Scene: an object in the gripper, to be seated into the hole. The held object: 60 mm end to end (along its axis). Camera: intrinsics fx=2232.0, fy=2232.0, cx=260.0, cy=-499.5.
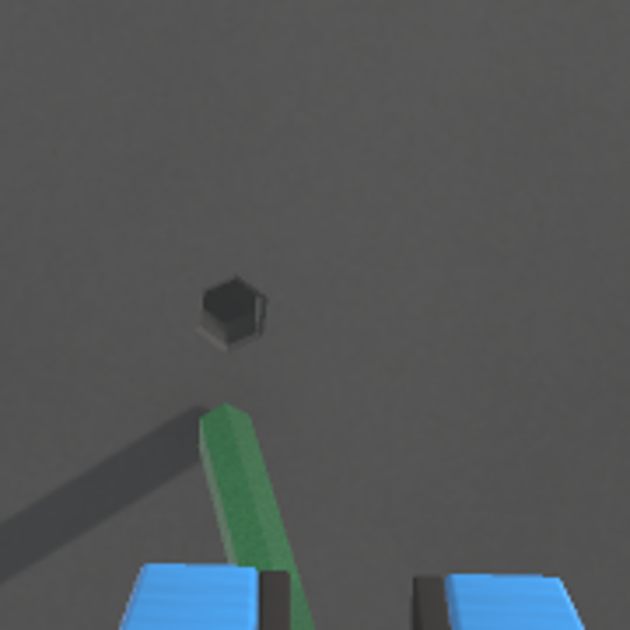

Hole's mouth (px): (231, 314)
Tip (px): (223, 429)
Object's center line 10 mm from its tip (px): (245, 505)
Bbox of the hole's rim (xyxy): [200, 282, 261, 346]
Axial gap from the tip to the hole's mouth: 1.4 mm
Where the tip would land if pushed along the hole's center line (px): (223, 421)
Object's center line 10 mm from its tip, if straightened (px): (228, 489)
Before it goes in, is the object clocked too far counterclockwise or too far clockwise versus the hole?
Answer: counterclockwise
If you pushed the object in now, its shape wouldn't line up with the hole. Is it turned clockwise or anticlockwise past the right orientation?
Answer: It's turned anticlockwise past it.
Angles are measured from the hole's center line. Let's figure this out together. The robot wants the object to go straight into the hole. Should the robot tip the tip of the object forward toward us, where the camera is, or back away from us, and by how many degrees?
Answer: Back away from us, 7.0 degrees.
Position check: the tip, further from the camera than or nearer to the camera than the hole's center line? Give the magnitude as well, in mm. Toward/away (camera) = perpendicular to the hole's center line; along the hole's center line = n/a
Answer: 7.4 mm further
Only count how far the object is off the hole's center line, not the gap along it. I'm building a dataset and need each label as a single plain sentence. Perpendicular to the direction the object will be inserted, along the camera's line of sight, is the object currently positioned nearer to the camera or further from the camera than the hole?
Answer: It is positioned further from the camera.
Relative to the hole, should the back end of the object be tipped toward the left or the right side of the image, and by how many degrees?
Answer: Toward the left side, 5.7 degrees
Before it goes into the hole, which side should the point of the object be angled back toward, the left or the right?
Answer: It should be angled back toward the right.
